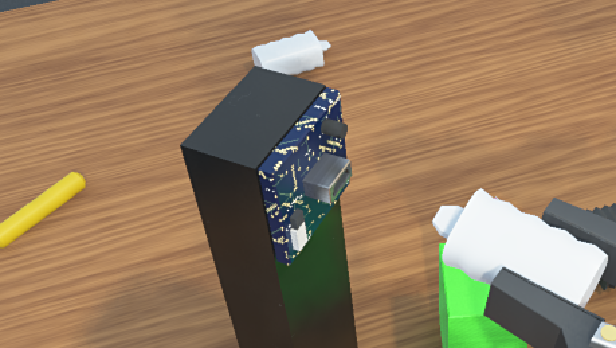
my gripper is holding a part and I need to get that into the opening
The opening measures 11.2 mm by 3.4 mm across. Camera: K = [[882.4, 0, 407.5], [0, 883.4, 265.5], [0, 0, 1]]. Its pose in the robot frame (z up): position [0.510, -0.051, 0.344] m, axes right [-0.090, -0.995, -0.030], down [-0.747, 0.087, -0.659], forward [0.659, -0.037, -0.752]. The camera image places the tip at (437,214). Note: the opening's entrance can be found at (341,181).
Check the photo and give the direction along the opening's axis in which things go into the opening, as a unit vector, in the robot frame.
[0.50, 0.86, 0.00]

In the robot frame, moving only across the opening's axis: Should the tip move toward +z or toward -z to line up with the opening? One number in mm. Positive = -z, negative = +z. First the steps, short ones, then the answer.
Move toward the bottom of the picture ≈ -0.7 mm, along [-0.64, 0.37, -0.67]
Move further from the camera ≈ 27.6 mm, along [0.58, -0.34, -0.74]
z: -0.7 × -0.67 + 27.6 × -0.74 = -20.0 mm
=> 20.0

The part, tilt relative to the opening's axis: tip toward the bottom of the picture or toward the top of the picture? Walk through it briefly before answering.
Tip at (437,214)
30 mm back along its center line: (530,262)
If it were straight, that would be at (538,245)
The difference has a component of 18.4 px toward the bottom of the picture
At about 3.67 px/mm, that's 18.4 / 3.67 = 5.0 mm
Its tail end leans asin(5.0 / 30) = 10° that way, so its tip points toward the top of the picture
=> up

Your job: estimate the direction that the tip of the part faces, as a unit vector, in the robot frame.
[0.60, 0.79, 0.11]

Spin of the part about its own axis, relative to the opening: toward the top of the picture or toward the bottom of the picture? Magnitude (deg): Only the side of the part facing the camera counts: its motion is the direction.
down, 29°

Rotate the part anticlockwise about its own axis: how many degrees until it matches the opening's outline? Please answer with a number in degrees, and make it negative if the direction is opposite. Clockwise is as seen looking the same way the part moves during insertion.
-29

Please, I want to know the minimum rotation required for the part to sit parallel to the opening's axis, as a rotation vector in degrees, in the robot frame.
[-6, 3, 7]

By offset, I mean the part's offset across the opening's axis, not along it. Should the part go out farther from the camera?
Yes

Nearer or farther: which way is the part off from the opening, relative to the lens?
Nearer
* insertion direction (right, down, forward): [-0.91, -0.30, 0.30]
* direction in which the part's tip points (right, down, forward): [-0.84, -0.46, 0.28]
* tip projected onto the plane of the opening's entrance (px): (305,173)
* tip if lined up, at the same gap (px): (462,219)
